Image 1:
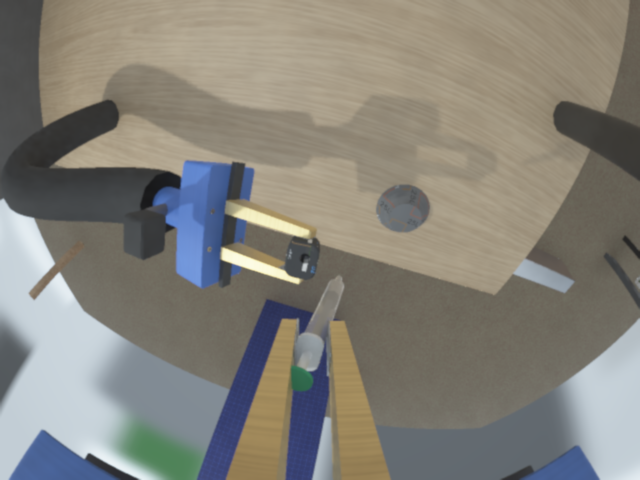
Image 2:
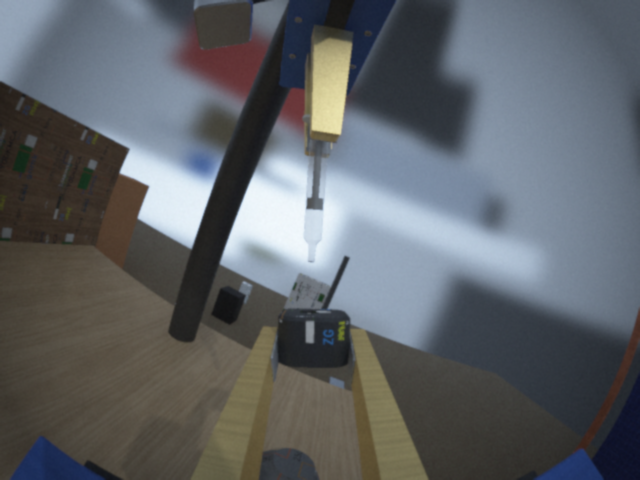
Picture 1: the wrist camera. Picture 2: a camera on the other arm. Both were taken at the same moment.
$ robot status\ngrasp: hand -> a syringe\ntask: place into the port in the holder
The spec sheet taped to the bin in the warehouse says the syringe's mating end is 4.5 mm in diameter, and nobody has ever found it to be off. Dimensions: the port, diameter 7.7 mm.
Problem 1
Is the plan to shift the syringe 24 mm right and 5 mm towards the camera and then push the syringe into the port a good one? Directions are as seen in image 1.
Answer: Not yet. That move goes the wrong way. Swing the syringe's tail end 12° right, pivoting on its leading end. Move the syringe 24 mm left and 5 mm towards the camera. Then push it straight in.
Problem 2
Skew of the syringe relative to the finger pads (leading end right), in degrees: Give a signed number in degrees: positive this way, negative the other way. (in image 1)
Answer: 14
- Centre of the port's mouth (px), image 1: (304,258)
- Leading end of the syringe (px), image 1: (339,278)
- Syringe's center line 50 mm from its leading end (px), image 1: (322,319)
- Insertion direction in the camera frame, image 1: [0.02, -0.27, 0.96]
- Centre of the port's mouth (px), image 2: (308,311)
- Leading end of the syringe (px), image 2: (311,261)
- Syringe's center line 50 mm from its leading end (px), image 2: (317,165)
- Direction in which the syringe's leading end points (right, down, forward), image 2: [-0.07, 0.99, 0.10]
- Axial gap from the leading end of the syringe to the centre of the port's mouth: 22 mm
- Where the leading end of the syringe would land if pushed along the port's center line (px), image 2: (310,303)
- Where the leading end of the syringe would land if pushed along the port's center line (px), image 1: (337,265)
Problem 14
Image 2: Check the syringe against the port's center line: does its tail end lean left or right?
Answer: Right
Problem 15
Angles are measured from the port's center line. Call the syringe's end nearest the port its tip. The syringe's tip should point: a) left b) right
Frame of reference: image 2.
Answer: b
